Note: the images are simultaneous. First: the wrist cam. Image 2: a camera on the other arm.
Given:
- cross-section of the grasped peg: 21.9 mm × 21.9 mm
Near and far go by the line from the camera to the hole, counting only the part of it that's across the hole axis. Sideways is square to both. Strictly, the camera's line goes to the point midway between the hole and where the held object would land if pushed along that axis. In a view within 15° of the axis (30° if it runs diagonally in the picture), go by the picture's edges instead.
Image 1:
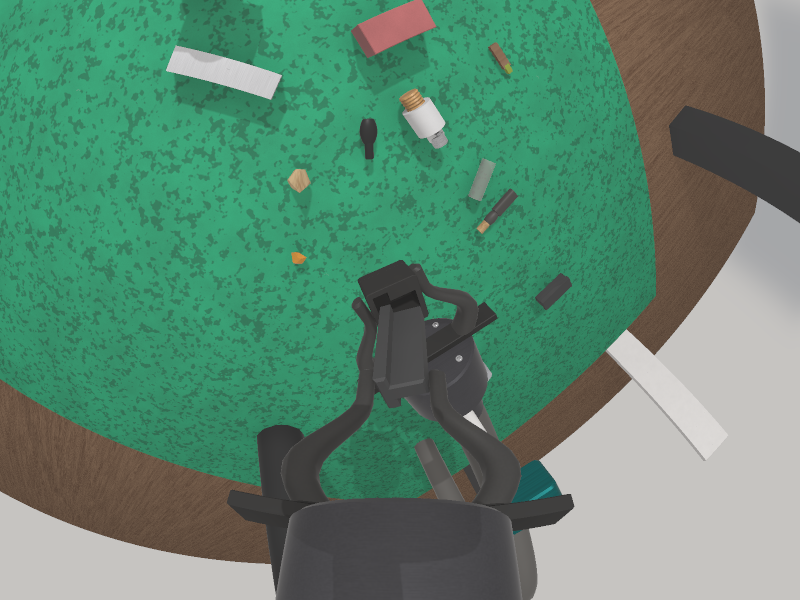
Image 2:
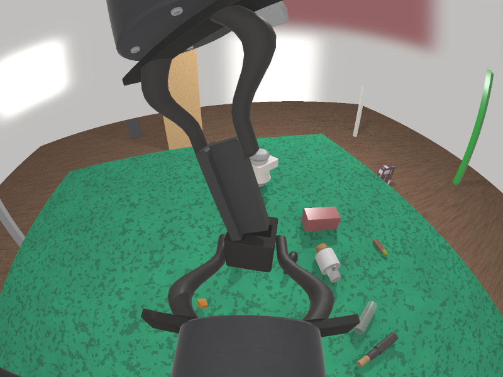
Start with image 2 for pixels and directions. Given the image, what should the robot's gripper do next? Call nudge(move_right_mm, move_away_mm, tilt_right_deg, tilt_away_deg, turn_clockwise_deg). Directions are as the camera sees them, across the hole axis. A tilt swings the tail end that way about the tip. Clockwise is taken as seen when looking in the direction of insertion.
nudge(0.1, 4.8, 19, -4, 1)
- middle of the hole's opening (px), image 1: (399, 307)
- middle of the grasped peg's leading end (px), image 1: (404, 315)
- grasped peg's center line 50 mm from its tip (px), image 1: (403, 379)
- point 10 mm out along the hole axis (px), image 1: (404, 315)
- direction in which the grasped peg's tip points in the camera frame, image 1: [0.01, -0.56, 0.83]
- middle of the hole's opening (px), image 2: (252, 228)
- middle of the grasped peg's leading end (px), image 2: (252, 229)
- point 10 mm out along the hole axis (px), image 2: (253, 216)
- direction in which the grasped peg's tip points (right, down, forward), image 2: [0.29, 0.87, 0.39]
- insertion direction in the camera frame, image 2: [-0.03, 0.87, 0.49]
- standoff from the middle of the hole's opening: 3.6 mm
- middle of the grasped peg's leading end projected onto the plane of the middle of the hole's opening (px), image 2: (252, 233)
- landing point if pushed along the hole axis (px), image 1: (402, 312)

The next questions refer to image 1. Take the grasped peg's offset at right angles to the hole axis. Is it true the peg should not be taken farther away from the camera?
Yes

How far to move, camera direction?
4.8 mm toward the camera.
